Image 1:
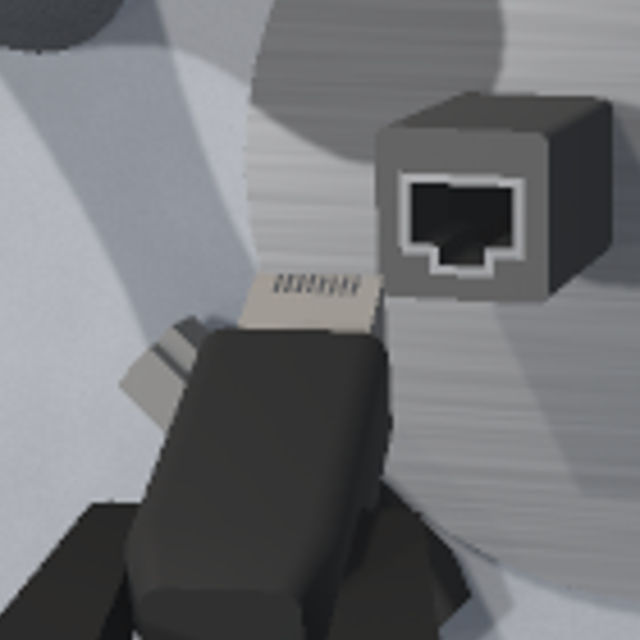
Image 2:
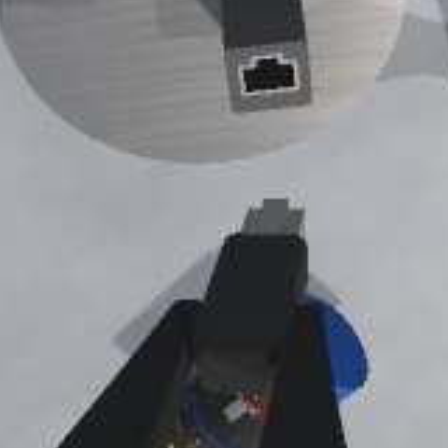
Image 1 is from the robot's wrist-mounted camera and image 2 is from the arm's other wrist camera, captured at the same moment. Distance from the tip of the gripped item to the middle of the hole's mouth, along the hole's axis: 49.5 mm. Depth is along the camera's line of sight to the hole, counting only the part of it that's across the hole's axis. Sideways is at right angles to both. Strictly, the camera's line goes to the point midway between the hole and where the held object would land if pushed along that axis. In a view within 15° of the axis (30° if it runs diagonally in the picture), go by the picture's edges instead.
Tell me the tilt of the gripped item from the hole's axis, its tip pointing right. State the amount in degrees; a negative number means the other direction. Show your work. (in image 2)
Tip at [277, 222]
50 mm back along its center line: [236, 366]
If it were straight, that would be at [299, 421]
The difference has a component of 54.6 px left
At about 5.87 px/mm, that's 54.6 / 5.87 = 9.3 mm
Its back end leans asin(9.3 / 50) = 11° that way, so its tip points right
Answer: +11
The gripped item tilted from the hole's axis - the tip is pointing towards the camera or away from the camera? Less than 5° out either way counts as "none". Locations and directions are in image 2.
away
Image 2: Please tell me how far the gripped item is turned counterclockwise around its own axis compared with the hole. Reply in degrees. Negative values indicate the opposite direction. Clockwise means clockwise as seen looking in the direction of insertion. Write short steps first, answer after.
Across its tip, its midline runs from [249, 221] to [305, 222]
Matched to the hole, that would run from [249, 222] to [305, 221]
So it's rolled about 2° clockwise
Answer: -2
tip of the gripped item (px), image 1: [322, 305]
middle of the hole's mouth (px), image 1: [461, 215]
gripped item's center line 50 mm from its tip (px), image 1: [227, 624]
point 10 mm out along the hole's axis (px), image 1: [435, 231]
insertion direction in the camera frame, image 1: [0.21, -0.26, 0.94]
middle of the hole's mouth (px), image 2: [269, 77]
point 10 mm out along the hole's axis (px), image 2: [271, 103]
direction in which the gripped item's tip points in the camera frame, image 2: [0.03, -0.52, 0.85]
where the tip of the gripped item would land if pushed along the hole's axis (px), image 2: [263, 78]
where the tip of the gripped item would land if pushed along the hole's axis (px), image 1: [472, 215]
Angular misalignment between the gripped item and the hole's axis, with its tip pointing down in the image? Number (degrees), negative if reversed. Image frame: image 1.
-19
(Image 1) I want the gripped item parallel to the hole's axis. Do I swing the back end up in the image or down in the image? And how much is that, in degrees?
up, 19°
